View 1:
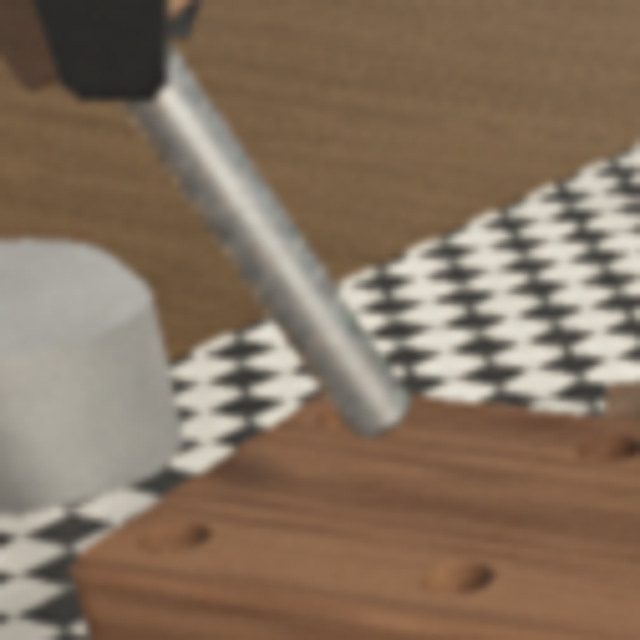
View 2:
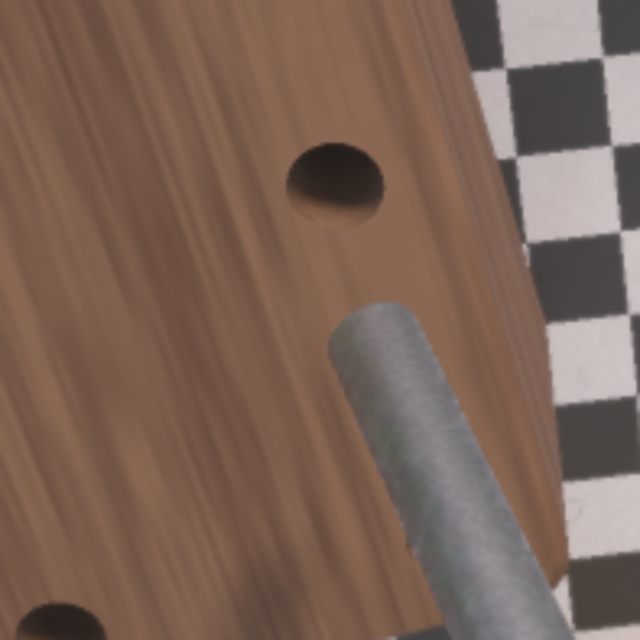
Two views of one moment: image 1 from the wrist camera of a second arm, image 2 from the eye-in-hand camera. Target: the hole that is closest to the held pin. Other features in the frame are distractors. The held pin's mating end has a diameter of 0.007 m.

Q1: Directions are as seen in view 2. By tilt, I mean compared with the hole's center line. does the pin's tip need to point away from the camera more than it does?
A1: yes

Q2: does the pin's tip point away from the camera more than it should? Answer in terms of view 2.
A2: no

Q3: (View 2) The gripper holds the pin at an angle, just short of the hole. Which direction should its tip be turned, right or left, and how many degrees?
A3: Right, 20 degrees

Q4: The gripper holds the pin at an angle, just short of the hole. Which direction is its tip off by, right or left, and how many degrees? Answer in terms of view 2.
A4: Left, 20 degrees

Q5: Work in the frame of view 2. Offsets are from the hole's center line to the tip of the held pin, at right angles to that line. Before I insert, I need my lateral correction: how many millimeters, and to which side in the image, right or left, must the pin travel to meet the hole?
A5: 3.5 mm, left

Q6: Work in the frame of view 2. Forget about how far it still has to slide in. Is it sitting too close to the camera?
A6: No

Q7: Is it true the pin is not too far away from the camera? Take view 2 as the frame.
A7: No
